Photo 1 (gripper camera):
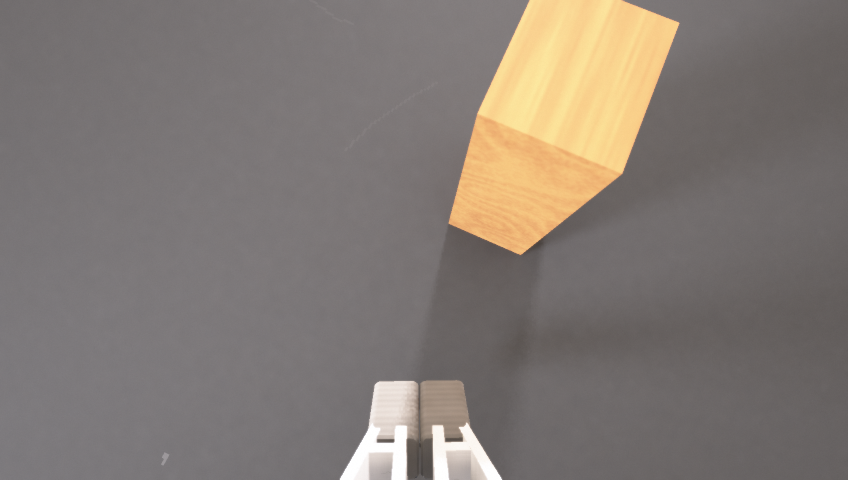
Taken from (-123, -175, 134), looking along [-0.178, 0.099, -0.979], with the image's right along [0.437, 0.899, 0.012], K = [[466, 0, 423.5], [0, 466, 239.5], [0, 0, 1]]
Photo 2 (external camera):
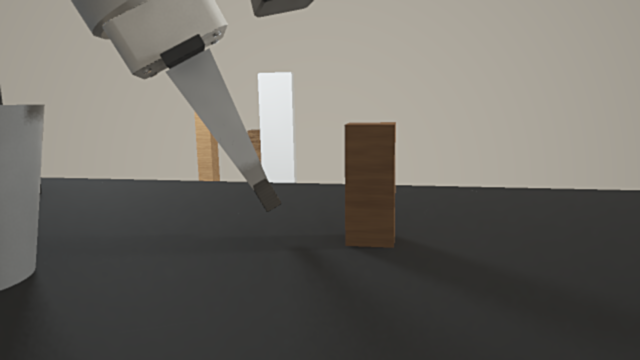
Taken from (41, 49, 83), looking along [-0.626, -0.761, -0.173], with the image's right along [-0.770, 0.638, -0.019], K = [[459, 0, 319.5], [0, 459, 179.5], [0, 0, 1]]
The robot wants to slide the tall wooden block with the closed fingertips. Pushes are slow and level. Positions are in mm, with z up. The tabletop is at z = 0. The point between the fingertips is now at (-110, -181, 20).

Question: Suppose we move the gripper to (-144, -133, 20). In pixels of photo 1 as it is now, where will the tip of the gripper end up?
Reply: (533, 187)

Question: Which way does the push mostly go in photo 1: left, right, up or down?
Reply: up

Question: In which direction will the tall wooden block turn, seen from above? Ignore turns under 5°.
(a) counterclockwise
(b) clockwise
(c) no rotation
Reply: a
